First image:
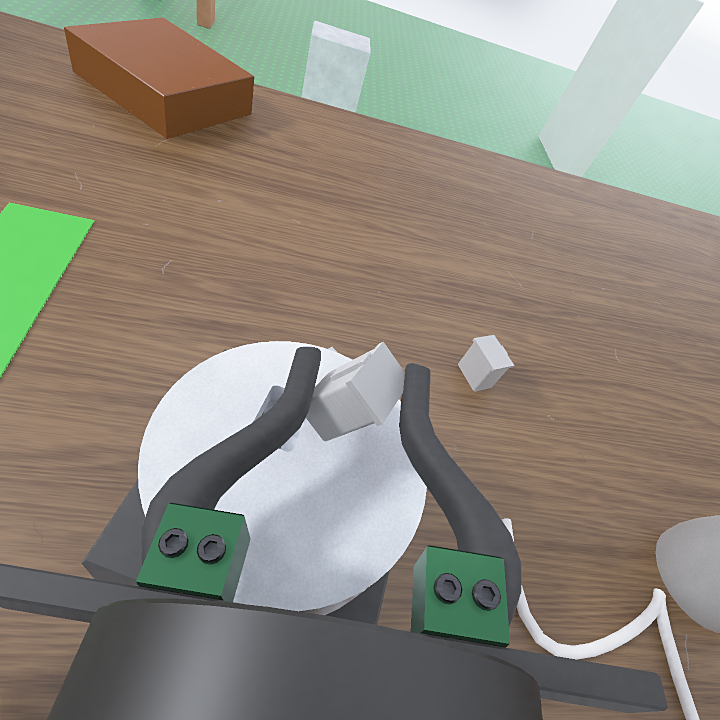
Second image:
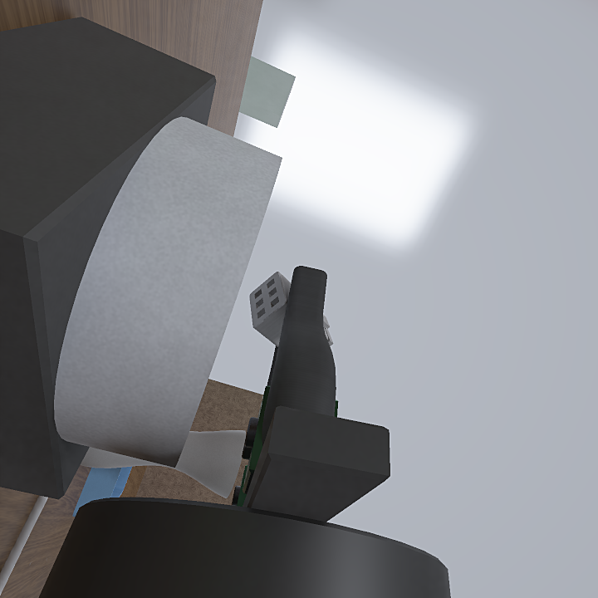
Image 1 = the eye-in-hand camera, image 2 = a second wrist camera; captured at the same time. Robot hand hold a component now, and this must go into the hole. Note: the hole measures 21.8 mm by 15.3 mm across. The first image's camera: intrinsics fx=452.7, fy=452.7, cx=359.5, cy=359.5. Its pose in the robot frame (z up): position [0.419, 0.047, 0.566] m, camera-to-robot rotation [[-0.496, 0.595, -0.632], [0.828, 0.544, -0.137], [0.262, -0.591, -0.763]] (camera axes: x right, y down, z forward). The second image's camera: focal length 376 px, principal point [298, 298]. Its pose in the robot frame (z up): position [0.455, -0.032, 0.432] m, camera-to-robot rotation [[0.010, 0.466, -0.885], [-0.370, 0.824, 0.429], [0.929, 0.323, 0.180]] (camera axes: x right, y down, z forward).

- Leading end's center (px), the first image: [327, 405]
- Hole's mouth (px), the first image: [281, 417]
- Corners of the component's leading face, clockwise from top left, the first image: [329, 370], [354, 404], [324, 443], [296, 406]
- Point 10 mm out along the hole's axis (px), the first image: [286, 401]
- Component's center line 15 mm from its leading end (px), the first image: [360, 390]
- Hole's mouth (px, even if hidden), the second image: [243, 266]
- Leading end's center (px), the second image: [266, 297]
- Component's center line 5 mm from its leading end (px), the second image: [275, 306]
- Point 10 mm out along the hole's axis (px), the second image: [274, 277]
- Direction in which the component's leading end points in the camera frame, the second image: [-0.63, -0.59, -0.51]
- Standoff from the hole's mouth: 10.6 mm
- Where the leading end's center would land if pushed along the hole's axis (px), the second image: [235, 287]
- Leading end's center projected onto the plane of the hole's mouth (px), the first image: [320, 421]

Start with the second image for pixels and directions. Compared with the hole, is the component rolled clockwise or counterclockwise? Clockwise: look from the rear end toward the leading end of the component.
Clockwise

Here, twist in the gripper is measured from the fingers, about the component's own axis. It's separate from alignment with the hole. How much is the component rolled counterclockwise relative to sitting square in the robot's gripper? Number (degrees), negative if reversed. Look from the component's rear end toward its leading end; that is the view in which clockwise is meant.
-26

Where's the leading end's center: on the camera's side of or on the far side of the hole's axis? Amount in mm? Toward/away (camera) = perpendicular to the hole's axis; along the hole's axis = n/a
11.0 mm to the far side

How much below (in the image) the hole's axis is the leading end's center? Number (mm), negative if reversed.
+7.1

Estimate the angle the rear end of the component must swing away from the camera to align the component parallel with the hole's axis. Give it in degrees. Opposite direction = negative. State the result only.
-22

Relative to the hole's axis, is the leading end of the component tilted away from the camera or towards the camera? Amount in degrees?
22 deg towards

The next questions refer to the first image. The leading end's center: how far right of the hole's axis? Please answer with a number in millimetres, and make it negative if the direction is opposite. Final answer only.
+12.8

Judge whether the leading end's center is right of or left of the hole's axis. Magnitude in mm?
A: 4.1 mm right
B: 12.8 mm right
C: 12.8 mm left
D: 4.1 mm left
B
